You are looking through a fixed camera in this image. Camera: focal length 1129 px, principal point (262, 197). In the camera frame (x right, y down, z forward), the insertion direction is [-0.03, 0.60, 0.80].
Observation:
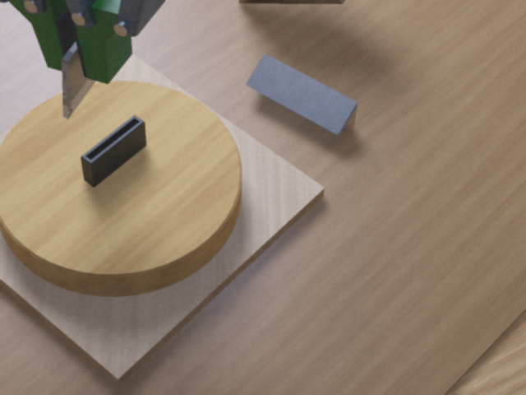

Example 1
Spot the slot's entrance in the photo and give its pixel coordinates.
(113, 138)
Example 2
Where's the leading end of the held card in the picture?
(83, 94)
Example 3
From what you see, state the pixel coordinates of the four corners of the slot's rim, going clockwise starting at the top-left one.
(85, 156), (134, 117), (140, 121), (90, 160)
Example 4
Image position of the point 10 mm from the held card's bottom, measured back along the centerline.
(83, 76)
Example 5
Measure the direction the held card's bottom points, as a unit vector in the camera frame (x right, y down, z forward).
[-0.14, 0.51, 0.85]
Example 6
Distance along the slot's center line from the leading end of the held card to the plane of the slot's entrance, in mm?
20.7 mm
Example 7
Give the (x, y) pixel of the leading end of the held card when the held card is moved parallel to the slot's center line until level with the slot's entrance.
(88, 132)
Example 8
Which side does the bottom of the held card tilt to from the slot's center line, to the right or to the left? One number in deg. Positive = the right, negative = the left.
-5
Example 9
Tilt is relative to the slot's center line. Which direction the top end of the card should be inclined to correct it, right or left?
It should be inclined to the left.
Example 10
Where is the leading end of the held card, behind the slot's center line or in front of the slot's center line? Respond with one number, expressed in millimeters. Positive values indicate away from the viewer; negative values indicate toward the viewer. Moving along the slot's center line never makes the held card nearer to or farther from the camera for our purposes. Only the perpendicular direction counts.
+4.0
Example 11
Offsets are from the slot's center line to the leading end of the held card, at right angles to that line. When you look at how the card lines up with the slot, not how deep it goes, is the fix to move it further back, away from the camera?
No
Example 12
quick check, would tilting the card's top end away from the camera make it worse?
no
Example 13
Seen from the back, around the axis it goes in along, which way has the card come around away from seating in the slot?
Counterclockwise
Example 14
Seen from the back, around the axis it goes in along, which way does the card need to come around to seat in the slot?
Clockwise
